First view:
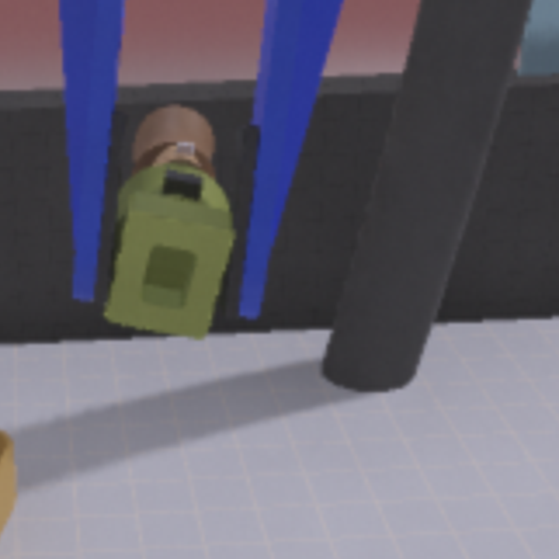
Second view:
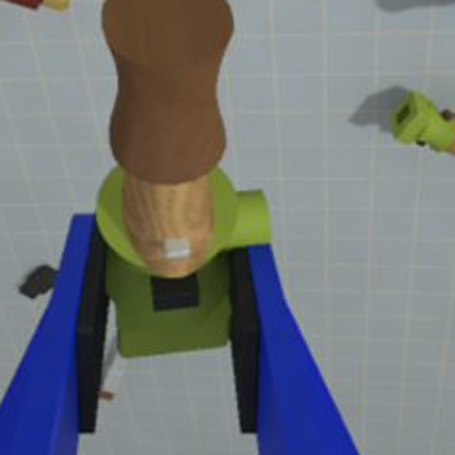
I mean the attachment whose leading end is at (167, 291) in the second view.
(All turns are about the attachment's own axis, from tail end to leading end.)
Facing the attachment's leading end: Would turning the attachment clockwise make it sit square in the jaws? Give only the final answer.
No
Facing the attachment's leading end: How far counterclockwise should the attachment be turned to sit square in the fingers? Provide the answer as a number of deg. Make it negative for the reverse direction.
7
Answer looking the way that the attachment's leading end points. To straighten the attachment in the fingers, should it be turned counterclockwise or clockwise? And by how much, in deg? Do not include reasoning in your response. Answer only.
Clockwise, 7°
